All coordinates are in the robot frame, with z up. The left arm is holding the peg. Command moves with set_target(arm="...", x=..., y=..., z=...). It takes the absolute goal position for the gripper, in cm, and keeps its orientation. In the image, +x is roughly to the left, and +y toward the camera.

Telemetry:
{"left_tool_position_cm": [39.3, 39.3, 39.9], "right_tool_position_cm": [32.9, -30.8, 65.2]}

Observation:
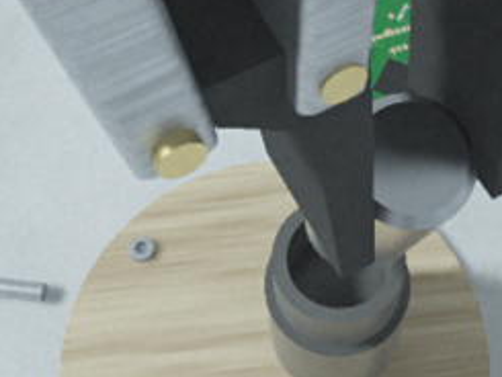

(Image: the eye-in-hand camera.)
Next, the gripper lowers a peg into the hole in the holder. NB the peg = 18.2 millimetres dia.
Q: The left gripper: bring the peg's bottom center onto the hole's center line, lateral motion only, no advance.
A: set_target(arm="left", x=39.6, y=39.5, z=39.9)
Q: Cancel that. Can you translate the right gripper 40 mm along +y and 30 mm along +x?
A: set_target(arm="right", x=35.9, y=-26.8, z=65.2)
